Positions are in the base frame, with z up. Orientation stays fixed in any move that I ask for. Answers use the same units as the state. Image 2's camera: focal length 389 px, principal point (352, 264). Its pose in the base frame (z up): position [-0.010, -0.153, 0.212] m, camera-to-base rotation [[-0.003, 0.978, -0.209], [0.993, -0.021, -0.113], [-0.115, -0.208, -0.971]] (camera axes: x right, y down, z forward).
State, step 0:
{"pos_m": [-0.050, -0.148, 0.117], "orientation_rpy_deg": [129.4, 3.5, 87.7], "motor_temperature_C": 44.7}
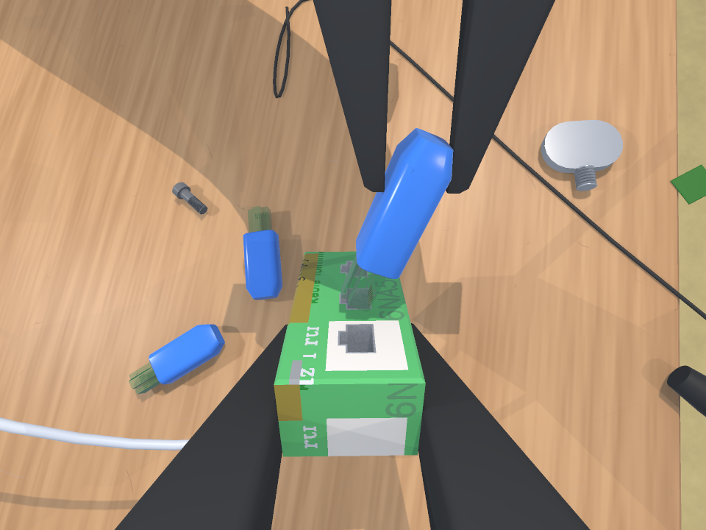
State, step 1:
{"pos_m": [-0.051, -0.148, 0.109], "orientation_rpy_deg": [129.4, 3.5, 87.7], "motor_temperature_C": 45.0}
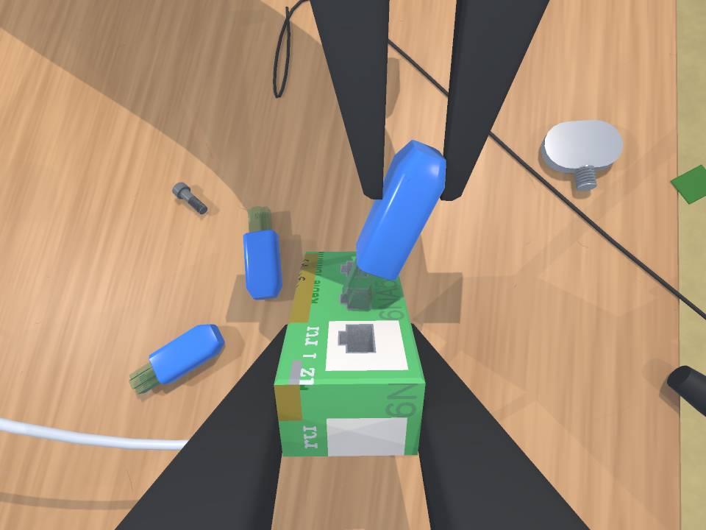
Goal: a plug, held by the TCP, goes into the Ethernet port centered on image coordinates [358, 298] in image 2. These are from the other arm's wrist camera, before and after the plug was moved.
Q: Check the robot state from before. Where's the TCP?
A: [-0.051, -0.148, 0.109]
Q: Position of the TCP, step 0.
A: [-0.050, -0.148, 0.117]
